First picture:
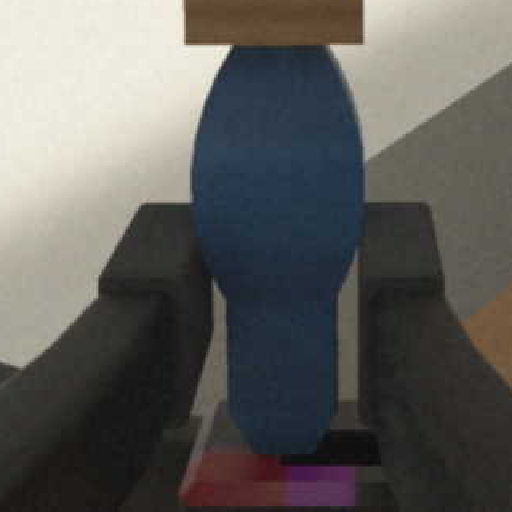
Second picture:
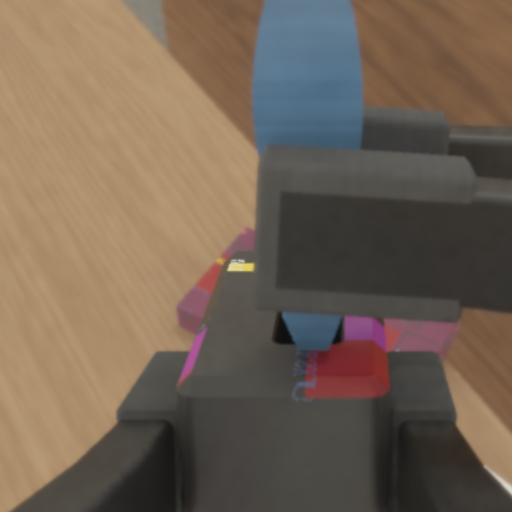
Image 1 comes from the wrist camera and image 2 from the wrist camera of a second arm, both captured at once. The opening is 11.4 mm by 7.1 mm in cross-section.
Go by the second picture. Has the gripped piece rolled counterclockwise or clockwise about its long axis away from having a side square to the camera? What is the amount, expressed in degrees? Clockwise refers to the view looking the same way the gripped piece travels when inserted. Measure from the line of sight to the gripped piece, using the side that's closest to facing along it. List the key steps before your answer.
Across its tip, its midline runs from (299, 338) to (329, 338)
Square to the camera, that would run from (299, 338) to (329, 337)
So it's rolled about 2° clockwise
So: 2° clockwise

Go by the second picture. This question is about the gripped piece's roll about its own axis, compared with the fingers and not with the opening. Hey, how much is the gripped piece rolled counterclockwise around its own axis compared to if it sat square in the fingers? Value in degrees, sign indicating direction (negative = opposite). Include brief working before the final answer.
Across its tip, its midline runs from (299, 338) to (329, 338)
Square in the fingers, that would run from (299, 338) to (329, 338)
So it's rolled about 0°
So: 0

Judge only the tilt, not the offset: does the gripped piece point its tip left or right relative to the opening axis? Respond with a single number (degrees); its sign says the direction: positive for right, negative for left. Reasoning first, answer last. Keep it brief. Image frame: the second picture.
Tip at (314, 338)
30 mm back along its center line: (310, 50)
If it were straight, that would be at (310, 50)
The difference has a component of 0.1 px right
At about 10.51 px/mm, that's 0.1 / 10.51 = 0.0 mm
Its back end leans asin(0.0 / 30) = 0° that way
So: 0

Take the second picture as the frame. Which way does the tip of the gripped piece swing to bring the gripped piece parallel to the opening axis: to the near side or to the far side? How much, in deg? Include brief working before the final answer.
Tip at (314, 338)
30 mm back along its center line: (310, 50)
If it were straight, that would be at (310, 50)
The difference has a component of 0.1 px to the near side
At about 1.39 px/mm, that's 0.1 / 1.39 = 0.1 mm
Its back end leans asin(0.1 / 30) = 0° that way
So: 0°

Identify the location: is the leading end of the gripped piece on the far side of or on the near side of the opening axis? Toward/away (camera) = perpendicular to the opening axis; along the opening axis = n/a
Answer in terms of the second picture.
near side
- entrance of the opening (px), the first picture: (340, 447)
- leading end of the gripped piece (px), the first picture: (284, 446)
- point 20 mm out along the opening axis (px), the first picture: (340, 242)
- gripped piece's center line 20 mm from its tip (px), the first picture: (282, 240)
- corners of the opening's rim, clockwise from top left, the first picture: (283, 431), (399, 431), (401, 464), (278, 464)
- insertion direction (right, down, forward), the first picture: [0.00, 0.99, 0.12]
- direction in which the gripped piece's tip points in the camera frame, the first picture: [0.00, 0.99, 0.12]
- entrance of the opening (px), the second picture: (309, 321)
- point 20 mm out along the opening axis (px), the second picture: (306, 144)
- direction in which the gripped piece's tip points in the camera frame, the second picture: [0.01, 0.95, 0.30]
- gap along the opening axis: 0.4 mm
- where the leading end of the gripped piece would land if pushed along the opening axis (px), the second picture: (314, 341)
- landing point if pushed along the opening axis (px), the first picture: (284, 450)
